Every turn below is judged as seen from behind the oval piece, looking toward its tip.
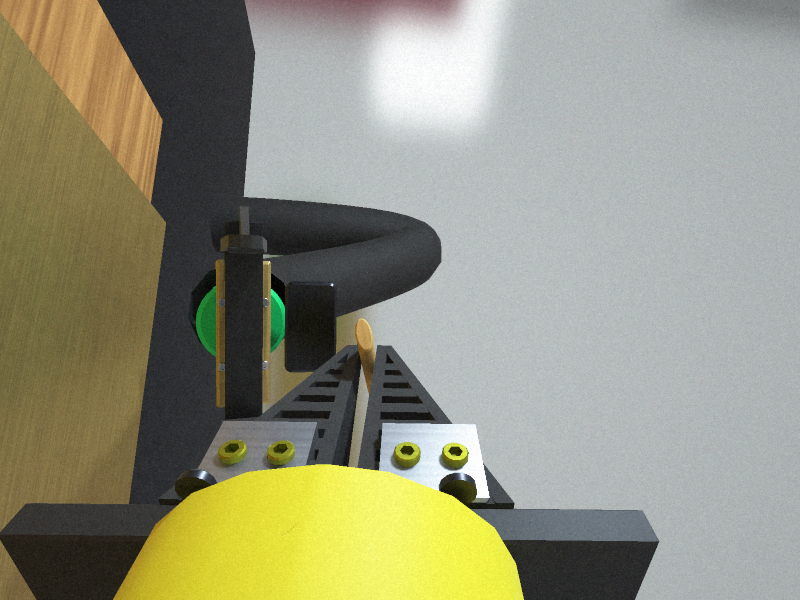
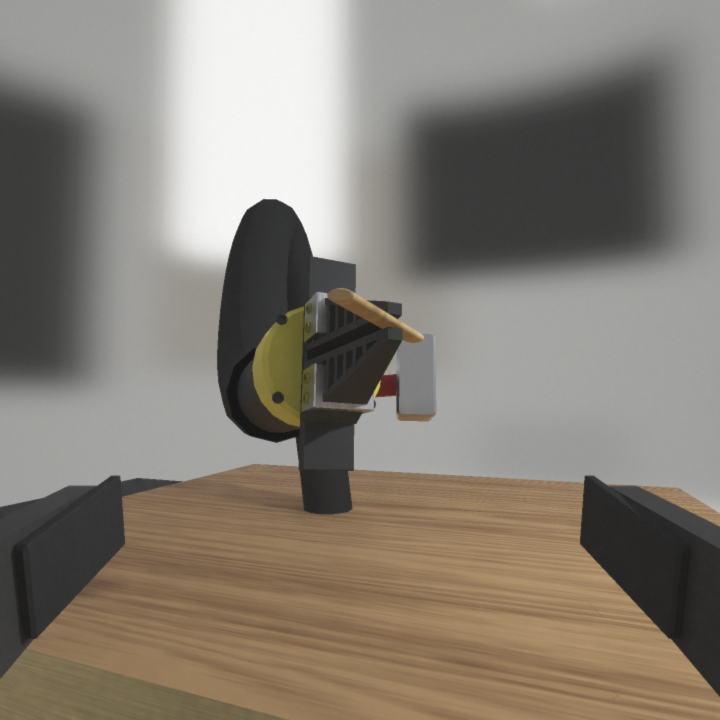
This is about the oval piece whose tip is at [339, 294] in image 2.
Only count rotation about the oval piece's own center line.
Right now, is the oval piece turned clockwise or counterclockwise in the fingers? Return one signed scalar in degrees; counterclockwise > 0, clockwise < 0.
13
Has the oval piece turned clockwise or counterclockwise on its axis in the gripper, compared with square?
counterclockwise
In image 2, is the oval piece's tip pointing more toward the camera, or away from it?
toward
